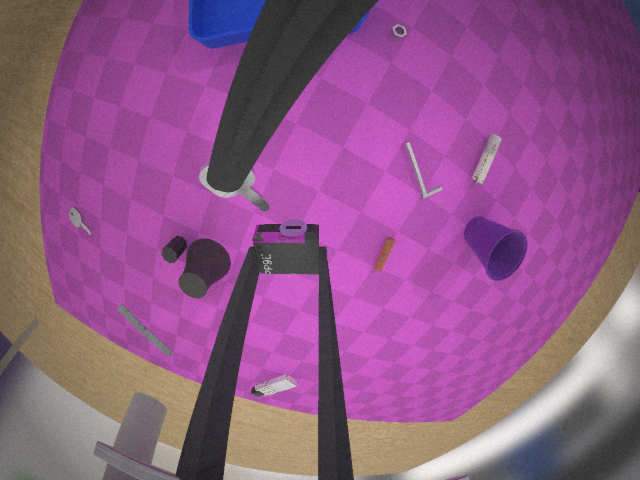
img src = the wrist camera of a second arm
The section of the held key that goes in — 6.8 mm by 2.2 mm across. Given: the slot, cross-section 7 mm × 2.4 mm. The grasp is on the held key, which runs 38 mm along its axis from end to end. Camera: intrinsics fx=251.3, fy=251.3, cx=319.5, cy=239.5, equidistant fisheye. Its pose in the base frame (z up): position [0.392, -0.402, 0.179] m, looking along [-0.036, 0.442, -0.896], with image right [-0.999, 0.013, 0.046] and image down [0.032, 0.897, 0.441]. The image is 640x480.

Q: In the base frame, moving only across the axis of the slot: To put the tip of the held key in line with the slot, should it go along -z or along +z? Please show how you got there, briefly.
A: Move right ≈ 11.3 mm, along [-0.99, -0.04, -0.14]
Move farther from the camera ≈ -9.5 mm, along [0.15, -0.27, -0.95]
z: 11.3 × -0.14 + -9.5 × -0.95 = 7.4 mm
So: +z
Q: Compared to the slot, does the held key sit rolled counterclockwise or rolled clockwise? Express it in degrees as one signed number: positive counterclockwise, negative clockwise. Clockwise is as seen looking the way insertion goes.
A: 7
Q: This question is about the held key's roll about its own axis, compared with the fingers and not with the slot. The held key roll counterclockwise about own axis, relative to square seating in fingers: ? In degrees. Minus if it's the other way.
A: 10
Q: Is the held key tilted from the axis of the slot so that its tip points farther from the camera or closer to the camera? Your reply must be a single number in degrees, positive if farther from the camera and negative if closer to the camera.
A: 17
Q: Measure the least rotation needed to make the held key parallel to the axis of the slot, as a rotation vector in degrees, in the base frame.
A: [20, -7, -26]
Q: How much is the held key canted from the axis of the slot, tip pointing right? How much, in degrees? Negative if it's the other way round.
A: 29
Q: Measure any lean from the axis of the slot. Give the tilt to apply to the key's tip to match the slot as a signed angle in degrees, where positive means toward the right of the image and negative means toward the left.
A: -29°
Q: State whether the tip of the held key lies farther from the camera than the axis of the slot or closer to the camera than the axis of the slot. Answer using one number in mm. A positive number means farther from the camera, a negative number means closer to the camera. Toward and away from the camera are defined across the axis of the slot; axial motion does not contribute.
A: 9.5
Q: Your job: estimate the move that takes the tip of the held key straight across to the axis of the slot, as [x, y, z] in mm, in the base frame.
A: [-12.5, 2.1, 7.4]
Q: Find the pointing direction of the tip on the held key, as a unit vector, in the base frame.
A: [-0.44, 0.72, -0.54]
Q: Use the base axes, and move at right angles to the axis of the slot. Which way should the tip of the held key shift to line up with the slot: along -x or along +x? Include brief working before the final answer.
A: Move right ≈ 11.3 mm, along [-0.99, -0.04, -0.14]
Move farther from the camera ≈ -9.5 mm, along [0.15, -0.27, -0.95]
x: 11.3 × -0.99 + -9.5 × 0.15 = -12.6 mm
So: -x
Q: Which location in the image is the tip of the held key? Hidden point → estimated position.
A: x=266, y=208
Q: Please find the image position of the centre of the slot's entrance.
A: x=293, y=227
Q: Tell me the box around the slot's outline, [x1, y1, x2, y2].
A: [285, 225, 301, 229]
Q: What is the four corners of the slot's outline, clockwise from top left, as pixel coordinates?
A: x=286, y=226, x=301, y=225, x=300, y=229, x=285, y=229
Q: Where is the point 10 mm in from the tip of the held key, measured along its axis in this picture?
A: x=254, y=198
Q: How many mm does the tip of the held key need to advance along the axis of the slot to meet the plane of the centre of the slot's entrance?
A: 5.7 mm
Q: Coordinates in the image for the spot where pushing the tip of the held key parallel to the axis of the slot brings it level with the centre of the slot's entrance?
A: x=268, y=218
